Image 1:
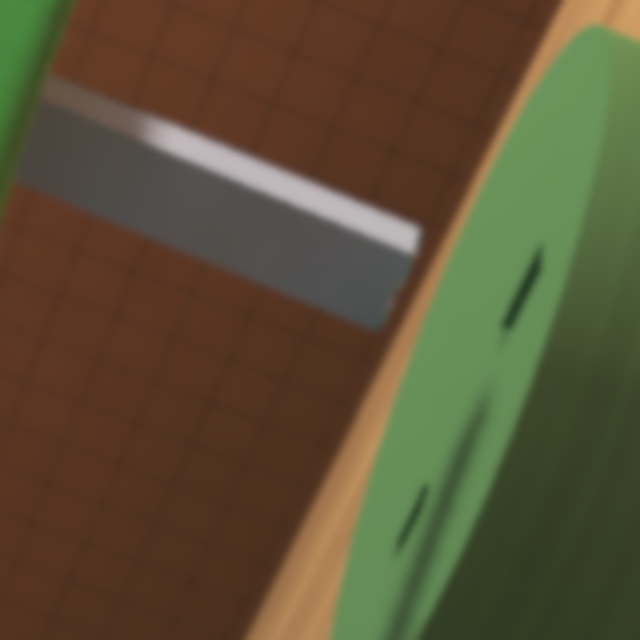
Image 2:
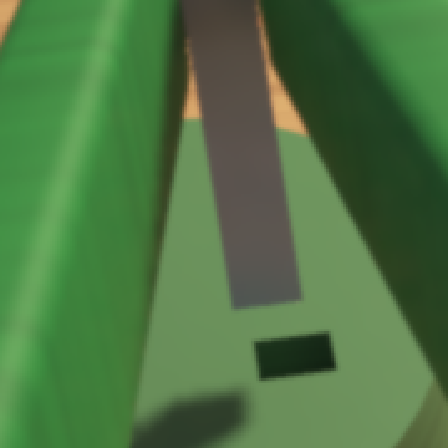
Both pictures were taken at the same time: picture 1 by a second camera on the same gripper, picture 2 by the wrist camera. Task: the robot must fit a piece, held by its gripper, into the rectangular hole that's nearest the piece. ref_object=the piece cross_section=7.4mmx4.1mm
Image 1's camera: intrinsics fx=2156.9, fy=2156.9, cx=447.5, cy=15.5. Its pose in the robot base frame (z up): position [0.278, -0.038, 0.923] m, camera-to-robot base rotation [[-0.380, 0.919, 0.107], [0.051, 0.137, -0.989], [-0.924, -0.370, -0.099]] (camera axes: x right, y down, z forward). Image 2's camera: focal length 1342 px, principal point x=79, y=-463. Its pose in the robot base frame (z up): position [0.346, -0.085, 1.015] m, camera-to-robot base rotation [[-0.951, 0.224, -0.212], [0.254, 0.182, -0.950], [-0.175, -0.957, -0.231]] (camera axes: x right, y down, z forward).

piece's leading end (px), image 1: x=401, y=281
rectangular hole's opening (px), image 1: x=520, y=299
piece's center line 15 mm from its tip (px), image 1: x=221, y=206
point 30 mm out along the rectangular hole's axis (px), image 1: x=157, y=158
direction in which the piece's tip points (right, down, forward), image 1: [0.92, 0.39, 0.07]
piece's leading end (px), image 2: x=265, y=293
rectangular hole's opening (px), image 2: x=294, y=355
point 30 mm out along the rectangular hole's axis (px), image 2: x=254, y=116
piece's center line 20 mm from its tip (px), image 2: x=238, y=126
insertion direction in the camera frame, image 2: [0.17, 0.96, 0.23]
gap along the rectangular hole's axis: 9.1 mm
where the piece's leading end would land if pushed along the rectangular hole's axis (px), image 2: x=278, y=363
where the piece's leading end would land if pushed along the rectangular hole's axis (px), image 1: x=510, y=323
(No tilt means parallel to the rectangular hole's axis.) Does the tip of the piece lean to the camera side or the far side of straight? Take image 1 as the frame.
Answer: It leans to the camera side, by 2°.
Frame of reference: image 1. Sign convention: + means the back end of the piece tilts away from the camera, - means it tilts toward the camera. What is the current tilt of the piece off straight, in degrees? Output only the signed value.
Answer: +2
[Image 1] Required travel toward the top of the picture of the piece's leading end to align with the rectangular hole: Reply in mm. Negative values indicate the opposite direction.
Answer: 2.0
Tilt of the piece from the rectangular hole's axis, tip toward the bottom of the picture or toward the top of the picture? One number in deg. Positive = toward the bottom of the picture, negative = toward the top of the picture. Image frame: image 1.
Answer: 1
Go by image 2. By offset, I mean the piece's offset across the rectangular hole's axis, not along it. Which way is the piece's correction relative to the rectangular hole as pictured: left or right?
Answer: Right
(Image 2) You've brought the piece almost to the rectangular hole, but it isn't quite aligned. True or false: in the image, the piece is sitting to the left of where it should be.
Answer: True
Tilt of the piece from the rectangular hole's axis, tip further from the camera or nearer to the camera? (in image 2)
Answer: nearer
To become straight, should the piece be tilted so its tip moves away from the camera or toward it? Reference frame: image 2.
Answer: It should be tilted so its tip moves away from the camera.
